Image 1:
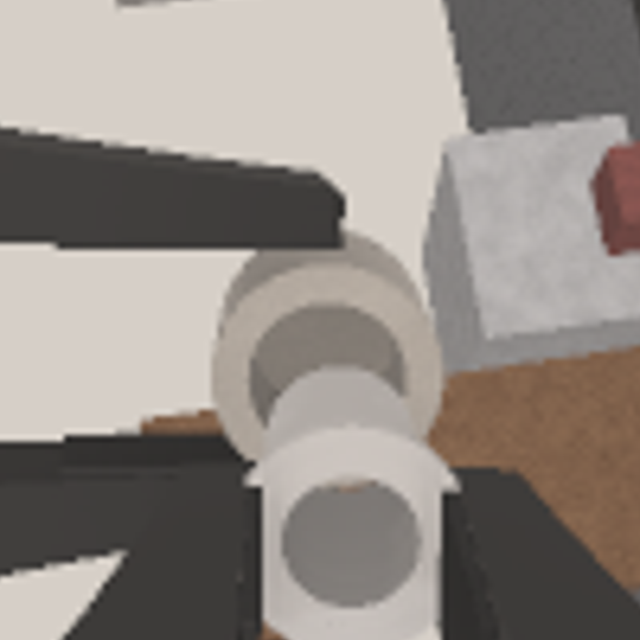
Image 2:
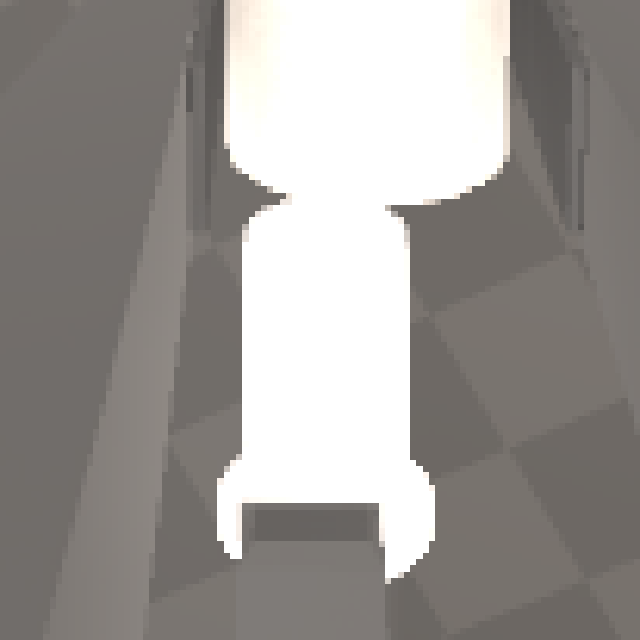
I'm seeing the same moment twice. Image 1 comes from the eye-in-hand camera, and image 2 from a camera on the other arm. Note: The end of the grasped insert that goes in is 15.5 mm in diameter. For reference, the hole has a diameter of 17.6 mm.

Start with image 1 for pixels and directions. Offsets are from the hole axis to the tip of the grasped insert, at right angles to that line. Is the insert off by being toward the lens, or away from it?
Away from the lens, 4 mm.

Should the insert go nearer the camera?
Yes
